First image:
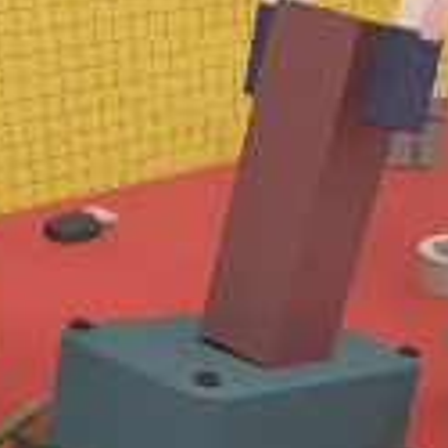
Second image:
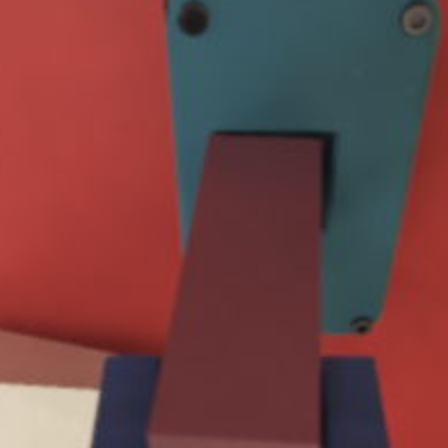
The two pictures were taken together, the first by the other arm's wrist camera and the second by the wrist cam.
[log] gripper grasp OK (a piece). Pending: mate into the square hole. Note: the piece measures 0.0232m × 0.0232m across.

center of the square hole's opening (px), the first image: (259,347)
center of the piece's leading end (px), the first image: (265,346)
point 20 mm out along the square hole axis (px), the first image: (274,266)
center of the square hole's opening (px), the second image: (274,186)
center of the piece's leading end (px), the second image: (263,185)
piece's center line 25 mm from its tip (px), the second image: (256,258)
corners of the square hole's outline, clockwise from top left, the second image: (216,135), (335,135), (325,231), (219,231)
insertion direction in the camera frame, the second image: [0.00, -0.74, 0.67]
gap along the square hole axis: 1.1 mm
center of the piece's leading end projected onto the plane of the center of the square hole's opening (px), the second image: (263,182)
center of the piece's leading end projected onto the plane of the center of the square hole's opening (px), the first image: (264,350)
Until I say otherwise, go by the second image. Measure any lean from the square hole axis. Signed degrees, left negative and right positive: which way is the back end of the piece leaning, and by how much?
-4°
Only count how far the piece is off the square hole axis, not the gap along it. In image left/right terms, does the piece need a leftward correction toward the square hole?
No
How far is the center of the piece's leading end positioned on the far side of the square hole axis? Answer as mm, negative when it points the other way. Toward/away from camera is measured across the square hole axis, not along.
-1.1
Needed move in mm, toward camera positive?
-1.1 mm
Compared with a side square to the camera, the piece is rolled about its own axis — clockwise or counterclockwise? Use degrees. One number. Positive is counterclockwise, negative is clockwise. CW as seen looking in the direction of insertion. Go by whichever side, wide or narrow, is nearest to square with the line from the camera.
3
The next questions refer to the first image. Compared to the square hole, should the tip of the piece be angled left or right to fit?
Right.
